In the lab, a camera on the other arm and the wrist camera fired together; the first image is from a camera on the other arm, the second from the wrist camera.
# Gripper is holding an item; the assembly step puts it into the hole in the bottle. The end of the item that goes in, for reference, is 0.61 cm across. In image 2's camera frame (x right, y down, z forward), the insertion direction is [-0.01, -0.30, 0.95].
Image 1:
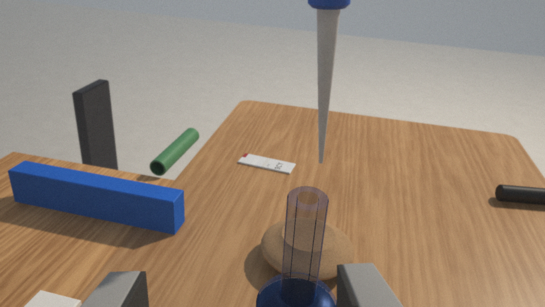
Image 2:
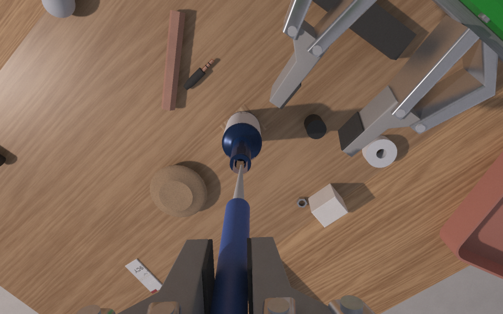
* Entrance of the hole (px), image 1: [308, 197]
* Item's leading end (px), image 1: [320, 162]
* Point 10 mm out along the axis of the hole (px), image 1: [310, 172]
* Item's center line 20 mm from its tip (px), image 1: [324, 99]
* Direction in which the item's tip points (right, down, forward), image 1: [0.00, 0.90, 0.44]
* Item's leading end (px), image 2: [241, 165]
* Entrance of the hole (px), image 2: [240, 164]
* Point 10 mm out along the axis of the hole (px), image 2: [239, 169]
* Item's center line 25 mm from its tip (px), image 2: [239, 186]
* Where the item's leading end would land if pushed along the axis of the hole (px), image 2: [242, 156]
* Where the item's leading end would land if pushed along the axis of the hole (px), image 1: [315, 207]

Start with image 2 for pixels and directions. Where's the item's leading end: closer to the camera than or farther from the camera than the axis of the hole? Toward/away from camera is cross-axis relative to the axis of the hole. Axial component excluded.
Closer

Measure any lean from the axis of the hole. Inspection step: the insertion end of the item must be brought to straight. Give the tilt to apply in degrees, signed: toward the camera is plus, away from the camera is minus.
-6°

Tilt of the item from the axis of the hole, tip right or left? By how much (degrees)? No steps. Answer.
0°

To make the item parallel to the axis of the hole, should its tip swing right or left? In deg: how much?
0°
